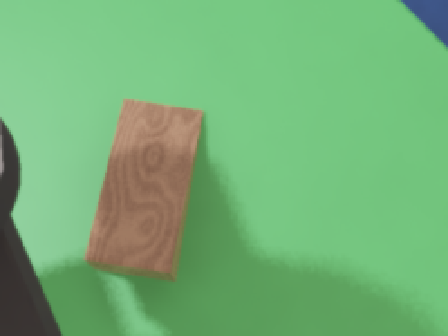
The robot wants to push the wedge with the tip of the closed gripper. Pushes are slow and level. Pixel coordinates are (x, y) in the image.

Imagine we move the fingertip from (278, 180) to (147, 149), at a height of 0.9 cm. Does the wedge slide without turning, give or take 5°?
No
